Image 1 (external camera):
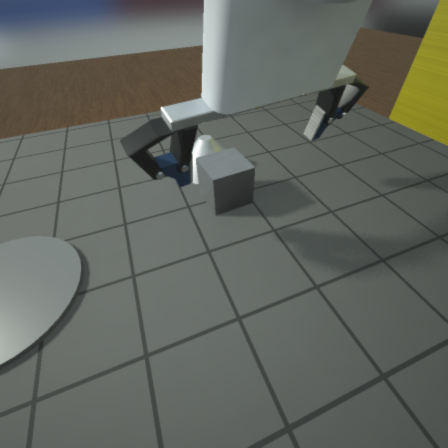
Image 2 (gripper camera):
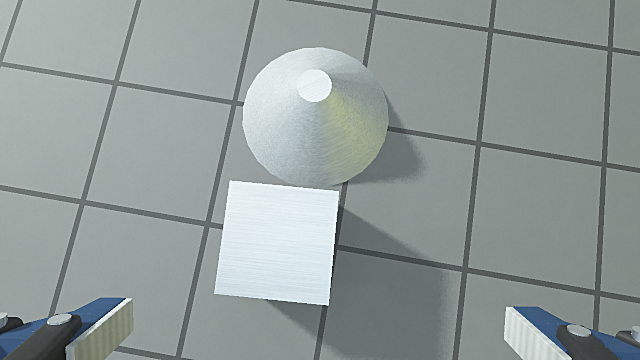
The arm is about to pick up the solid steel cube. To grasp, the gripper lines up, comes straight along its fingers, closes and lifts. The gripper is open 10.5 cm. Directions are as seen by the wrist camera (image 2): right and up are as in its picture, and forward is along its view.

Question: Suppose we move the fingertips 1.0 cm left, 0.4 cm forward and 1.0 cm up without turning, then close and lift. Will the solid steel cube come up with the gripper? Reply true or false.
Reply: false

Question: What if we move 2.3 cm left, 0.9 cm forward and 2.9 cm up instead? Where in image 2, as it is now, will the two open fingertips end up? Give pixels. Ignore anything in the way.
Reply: [73, 208] and [415, 215]

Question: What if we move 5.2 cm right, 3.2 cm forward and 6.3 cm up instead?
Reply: [316, 112] and [599, 118]
